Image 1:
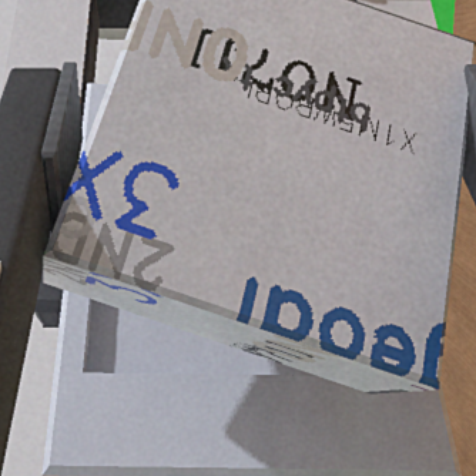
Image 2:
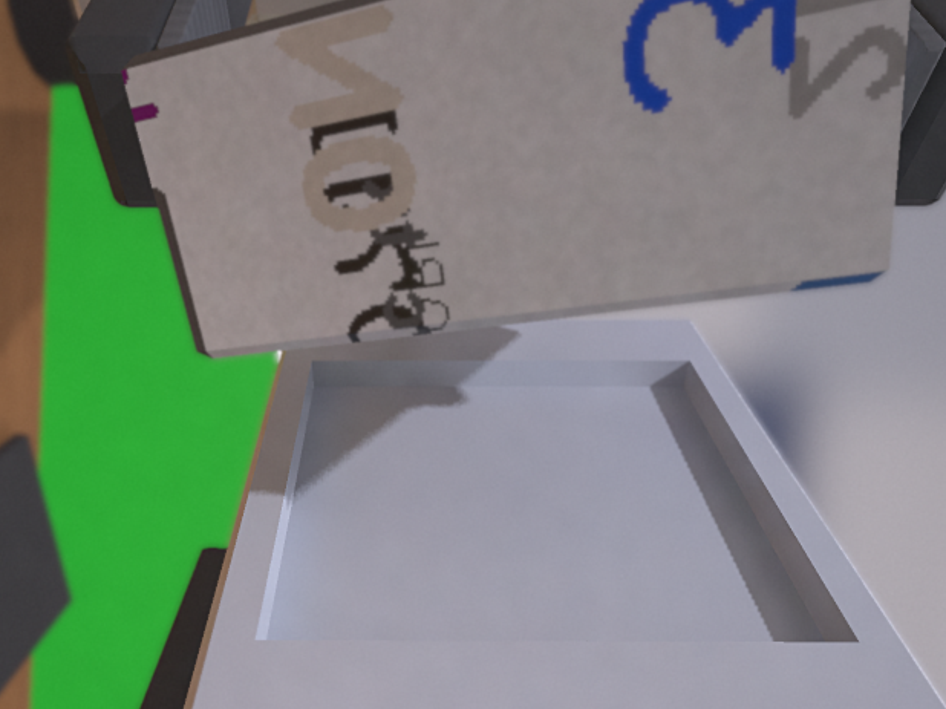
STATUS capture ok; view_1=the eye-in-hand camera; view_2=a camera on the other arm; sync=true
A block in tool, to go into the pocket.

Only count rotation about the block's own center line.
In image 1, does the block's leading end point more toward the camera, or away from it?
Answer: Away
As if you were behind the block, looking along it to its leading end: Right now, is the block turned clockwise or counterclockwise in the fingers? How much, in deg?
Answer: 16° clockwise
